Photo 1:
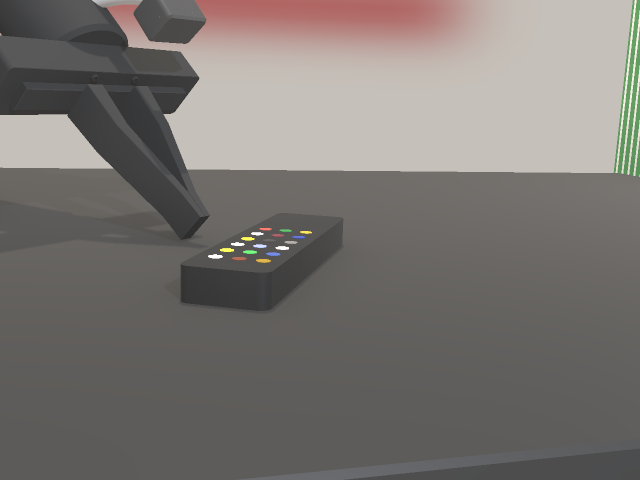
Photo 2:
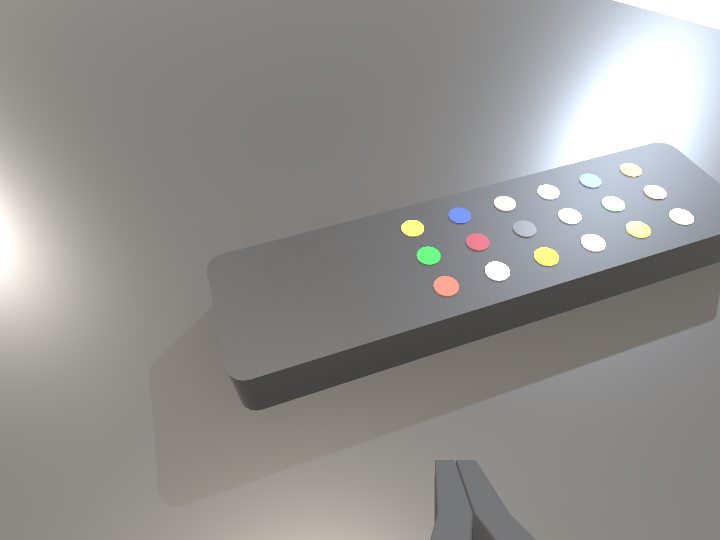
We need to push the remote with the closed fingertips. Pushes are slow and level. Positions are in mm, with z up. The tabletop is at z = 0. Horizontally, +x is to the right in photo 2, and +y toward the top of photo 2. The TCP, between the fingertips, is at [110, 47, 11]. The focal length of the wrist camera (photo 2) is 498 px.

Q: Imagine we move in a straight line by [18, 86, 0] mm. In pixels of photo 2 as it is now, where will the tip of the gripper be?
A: [477, 225]

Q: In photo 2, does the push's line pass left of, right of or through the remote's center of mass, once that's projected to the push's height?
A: Left of it

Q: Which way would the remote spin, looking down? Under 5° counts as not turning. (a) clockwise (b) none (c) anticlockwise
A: a
